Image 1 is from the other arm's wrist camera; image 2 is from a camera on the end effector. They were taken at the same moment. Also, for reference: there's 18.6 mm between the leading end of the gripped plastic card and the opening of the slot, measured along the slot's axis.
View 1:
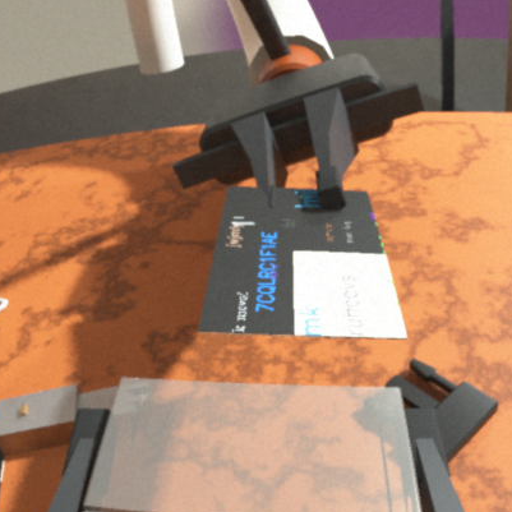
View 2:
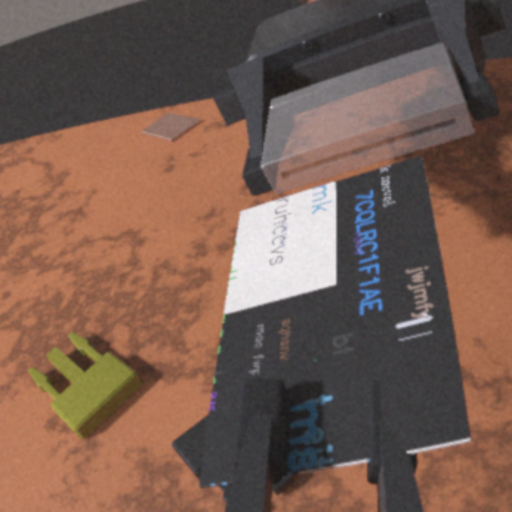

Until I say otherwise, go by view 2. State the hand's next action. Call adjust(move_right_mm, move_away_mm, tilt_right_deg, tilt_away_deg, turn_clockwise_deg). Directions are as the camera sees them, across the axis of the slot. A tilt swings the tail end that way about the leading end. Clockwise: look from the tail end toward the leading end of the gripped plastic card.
adjust(11.3, 0.9, 0, 0, 0)

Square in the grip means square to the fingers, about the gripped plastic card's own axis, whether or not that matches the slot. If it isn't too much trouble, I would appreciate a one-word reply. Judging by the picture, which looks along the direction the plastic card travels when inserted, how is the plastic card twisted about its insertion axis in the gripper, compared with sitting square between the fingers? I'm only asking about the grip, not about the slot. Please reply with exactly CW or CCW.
CCW

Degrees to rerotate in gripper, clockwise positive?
+22°
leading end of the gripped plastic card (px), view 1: (303, 336)
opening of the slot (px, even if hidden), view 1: (259, 400)
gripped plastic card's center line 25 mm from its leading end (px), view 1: (301, 279)
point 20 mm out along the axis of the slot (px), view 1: (262, 343)
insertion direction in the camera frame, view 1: [-0.05, 0.62, -0.78]
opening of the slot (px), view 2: (366, 149)
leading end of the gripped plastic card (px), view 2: (328, 184)
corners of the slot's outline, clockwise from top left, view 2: (279, 173), (454, 118), (456, 125), (283, 179)
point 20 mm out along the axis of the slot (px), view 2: (369, 188)
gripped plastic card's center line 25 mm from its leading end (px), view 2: (328, 245)
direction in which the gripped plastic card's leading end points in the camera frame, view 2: [0.02, -0.70, 0.72]
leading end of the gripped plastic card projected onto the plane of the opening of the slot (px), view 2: (328, 148)
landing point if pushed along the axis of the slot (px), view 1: (304, 389)

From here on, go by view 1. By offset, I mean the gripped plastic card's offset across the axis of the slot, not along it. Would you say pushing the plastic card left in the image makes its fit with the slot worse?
No

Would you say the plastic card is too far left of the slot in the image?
No

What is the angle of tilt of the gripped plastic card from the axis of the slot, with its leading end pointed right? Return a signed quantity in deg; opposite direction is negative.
0

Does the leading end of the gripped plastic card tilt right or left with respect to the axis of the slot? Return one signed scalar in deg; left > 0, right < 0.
0
